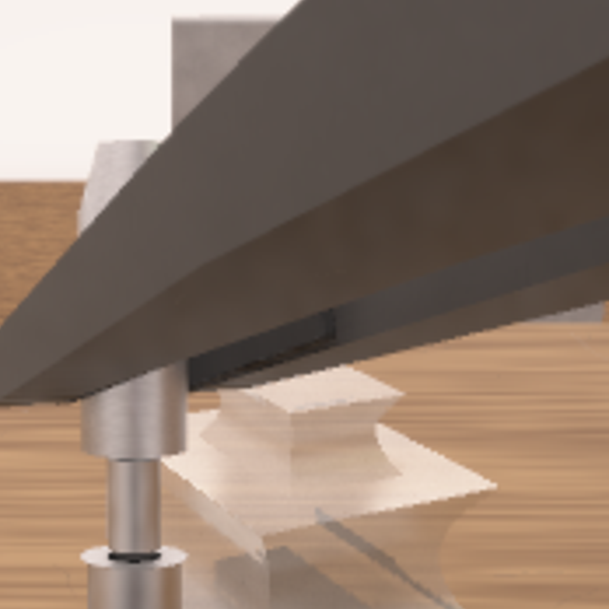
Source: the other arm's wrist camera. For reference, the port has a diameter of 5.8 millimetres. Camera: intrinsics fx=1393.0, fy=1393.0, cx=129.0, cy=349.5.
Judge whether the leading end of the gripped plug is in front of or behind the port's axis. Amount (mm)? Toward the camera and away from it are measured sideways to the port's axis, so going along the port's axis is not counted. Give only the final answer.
0 mm
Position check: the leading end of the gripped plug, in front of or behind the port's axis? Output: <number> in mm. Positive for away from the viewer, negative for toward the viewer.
0
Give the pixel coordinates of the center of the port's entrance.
(134, 556)
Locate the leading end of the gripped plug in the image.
(134, 555)
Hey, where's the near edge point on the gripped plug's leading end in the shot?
(134, 559)
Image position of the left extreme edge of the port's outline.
(106, 556)
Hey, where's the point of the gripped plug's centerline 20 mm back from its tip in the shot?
(133, 362)
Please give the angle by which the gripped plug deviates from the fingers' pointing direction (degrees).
74
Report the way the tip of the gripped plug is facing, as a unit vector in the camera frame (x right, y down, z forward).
[0.00, 1.00, 0.09]
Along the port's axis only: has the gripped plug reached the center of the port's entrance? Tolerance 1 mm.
Yes
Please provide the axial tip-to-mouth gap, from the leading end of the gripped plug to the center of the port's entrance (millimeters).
0
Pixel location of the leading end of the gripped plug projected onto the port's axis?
(134, 555)
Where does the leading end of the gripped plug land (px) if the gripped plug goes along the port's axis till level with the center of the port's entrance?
(134, 556)
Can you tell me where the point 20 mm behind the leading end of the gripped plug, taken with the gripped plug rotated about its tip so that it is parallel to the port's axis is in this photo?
(133, 362)
